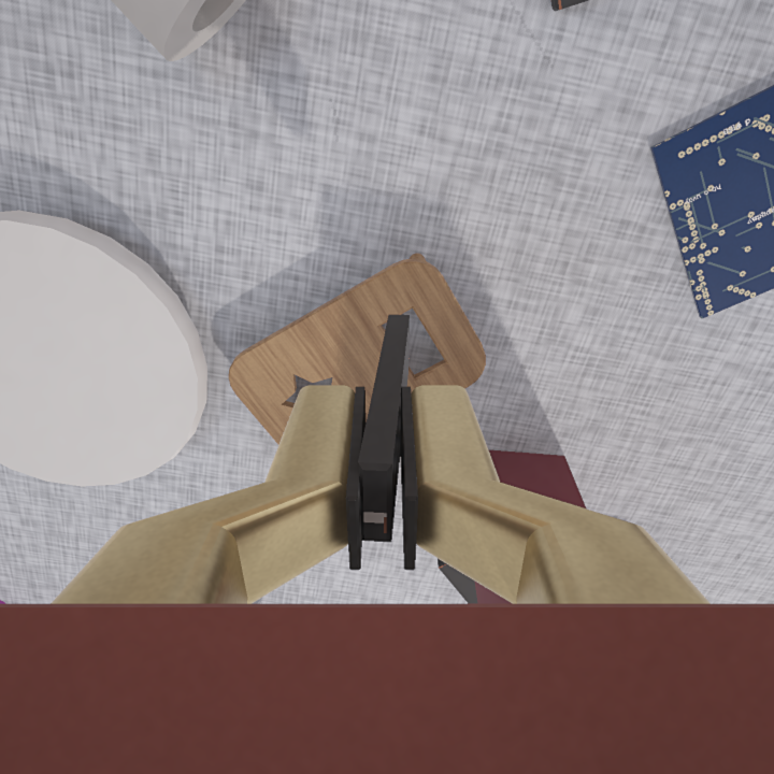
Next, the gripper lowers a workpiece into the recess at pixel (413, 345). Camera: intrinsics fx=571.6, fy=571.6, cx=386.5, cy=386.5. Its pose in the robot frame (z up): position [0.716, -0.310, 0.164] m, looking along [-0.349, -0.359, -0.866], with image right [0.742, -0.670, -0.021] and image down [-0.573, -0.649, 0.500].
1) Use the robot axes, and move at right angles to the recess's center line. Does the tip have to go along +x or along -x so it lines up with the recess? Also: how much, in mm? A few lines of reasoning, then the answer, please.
Move right ≈ 3.7 mm, along [0.77, -0.64, 0.00]
Move to the far side ≈ 17.4 mm, along [-0.64, -0.77, 0.00]
x: 3.7 × 0.77 + 17.4 × -0.64 = -8.3 mm
Answer: 8.3 mm -x
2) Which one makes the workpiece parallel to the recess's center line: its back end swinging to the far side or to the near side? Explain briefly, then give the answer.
If it were straight, the workpiece would be seen about 26° from end-on
It's seen about 24° from end-on
Its back end leans 26 - 24 = 2° to the near side, so its tip points to the far side
Answer: Far side
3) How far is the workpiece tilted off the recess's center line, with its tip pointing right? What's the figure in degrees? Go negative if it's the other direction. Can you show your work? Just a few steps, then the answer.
Tip at (398, 342)
50 mm back along its center line: (379, 476)
If it were straight, that would be at (397, 486)
The difference has a component of 18.1 px left
At about 6.65 px/mm, that's 18.1 / 6.65 = 2.7 mm
Its back end leans asin(2.7 / 50) = 3° that way, so its tip points right
Answer: 3
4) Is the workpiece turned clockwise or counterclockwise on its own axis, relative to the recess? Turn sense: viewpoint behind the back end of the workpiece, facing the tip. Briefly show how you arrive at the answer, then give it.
Across its tip, its midline runs from (391, 342) to (406, 342)
Matched to the recess, that would run from (392, 345) to (405, 339)
So it's rolled about 31° clockwise
Answer: Clockwise
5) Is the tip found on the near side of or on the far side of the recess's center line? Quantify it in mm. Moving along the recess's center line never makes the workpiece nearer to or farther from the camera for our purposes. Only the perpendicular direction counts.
17.4 mm to the near side
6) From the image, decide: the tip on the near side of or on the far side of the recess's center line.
Near side
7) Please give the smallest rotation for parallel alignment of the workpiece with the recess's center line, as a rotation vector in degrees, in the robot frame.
[4, 1, 0]
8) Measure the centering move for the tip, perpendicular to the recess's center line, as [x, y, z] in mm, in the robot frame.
[-8.3, -15.7, 0.0]
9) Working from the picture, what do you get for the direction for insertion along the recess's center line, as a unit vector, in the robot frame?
[0.00, 0.00, -1.00]
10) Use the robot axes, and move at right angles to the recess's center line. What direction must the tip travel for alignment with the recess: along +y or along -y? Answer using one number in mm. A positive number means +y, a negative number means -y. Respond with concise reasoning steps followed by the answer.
Move right ≈ 3.7 mm, along [0.77, -0.64, 0.00]
Move to the far side ≈ 17.4 mm, along [-0.64, -0.77, 0.00]
y: 3.7 × -0.64 + 17.4 × -0.77 = -15.8 mm
Answer: -15.8
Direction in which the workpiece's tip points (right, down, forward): [0.08, -0.47, 0.88]
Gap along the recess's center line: 34.2 mm
